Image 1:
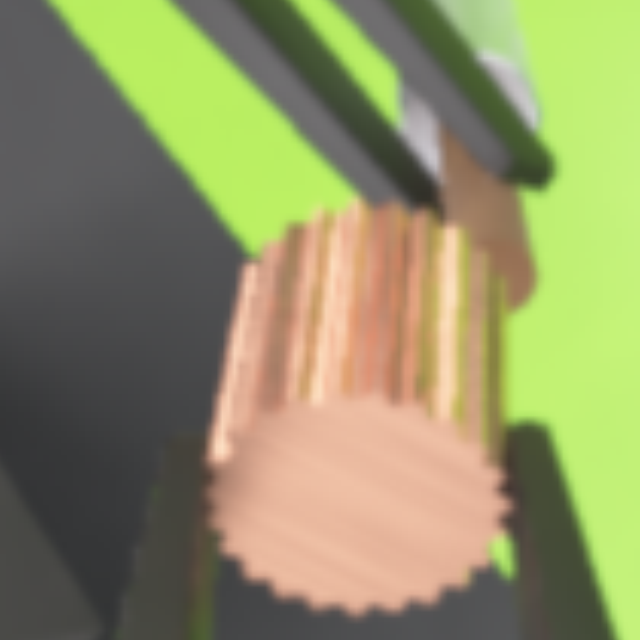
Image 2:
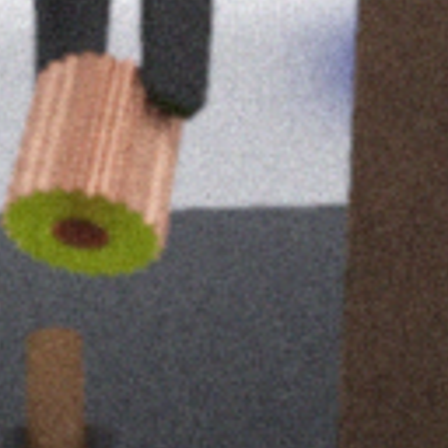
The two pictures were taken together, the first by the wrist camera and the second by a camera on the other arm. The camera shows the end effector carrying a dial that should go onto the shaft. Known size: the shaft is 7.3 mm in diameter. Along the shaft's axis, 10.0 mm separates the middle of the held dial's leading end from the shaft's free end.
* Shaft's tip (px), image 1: [495, 279]
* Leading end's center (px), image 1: [374, 309]
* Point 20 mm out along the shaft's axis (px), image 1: [514, 400]
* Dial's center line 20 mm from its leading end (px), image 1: [356, 496]
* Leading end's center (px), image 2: [81, 234]
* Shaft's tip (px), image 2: [54, 338]
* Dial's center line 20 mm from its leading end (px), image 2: [108, 110]
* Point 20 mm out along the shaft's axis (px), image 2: [51, 204]
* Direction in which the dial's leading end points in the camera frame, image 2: [-0.18, 0.85, -0.49]
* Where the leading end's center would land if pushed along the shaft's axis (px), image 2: [83, 307]
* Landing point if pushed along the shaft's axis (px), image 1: [373, 253]

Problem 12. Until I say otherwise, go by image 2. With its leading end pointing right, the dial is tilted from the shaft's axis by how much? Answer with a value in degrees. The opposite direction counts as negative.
-12.3

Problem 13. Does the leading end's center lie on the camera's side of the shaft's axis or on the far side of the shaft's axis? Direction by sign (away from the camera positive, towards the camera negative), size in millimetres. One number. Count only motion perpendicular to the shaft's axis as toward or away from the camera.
-10

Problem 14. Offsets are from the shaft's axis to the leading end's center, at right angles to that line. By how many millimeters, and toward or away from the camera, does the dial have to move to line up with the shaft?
10 mm away from the camera.

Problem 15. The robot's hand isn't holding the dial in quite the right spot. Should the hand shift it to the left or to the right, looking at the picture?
It should shift it to the left.

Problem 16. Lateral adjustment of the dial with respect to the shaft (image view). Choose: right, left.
Left

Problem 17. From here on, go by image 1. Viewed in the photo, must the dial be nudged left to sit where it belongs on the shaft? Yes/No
No
